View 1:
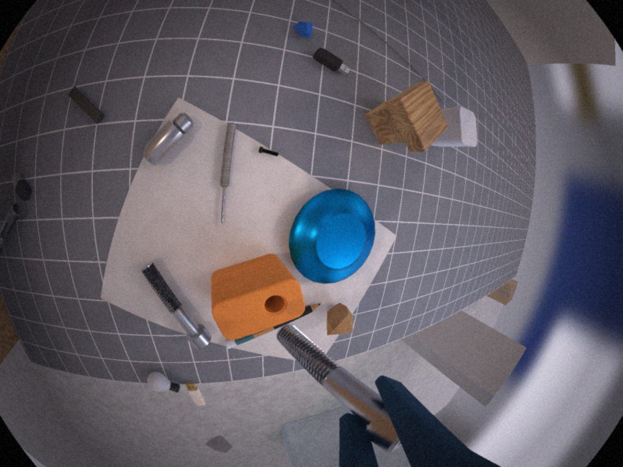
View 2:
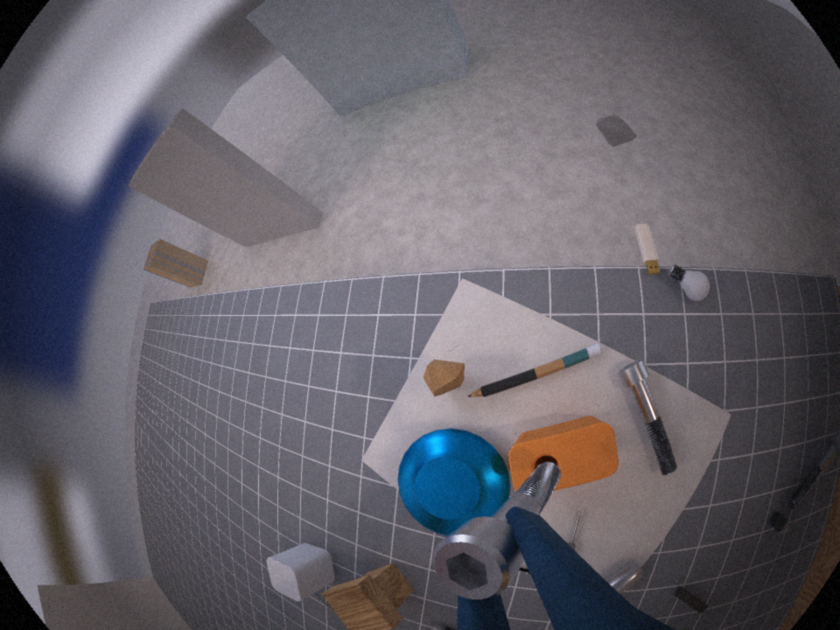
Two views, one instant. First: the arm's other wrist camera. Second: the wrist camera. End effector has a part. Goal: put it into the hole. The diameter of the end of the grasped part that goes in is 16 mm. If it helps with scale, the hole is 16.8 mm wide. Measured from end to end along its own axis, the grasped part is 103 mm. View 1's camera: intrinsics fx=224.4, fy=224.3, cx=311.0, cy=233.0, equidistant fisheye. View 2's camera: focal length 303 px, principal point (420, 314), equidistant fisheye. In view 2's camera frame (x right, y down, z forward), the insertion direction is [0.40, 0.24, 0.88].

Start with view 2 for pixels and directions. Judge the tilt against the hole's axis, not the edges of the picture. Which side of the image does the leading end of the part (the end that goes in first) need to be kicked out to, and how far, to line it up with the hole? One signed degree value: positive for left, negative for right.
11.9°
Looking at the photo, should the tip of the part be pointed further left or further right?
It should be pointed further left.
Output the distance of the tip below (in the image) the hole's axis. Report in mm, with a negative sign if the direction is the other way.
-3.8
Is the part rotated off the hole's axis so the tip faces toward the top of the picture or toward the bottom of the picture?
up
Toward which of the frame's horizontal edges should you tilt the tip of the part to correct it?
Toward the bottom edge
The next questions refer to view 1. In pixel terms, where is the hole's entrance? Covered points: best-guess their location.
(275, 305)
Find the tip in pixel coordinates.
(285, 332)
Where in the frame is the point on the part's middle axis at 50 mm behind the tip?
(332, 376)
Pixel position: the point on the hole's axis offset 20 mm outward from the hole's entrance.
(282, 319)
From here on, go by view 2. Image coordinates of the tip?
(548, 474)
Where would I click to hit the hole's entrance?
(546, 467)
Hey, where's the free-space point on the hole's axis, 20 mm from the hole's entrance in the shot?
(545, 475)
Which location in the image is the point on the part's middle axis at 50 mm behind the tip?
(523, 507)
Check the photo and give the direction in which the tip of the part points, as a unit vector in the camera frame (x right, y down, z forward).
[0.58, 0.18, 0.80]
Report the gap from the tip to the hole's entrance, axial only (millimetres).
31.3 mm
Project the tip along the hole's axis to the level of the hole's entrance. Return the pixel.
(548, 462)
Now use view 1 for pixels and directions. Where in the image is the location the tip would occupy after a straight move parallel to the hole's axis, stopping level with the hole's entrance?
(273, 309)
